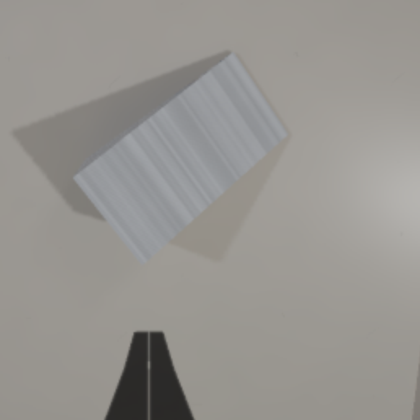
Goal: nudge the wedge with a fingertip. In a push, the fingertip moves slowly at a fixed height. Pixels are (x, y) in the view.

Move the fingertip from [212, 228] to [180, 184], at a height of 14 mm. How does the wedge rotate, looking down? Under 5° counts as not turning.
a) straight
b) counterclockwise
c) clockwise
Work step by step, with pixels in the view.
In the view, it goes mostly up.
The center of mass is at [165, 166].
The push's line passes through the center of mass.
Pushing up, through the center of mass, slides it with almost no turn.
Answer: a
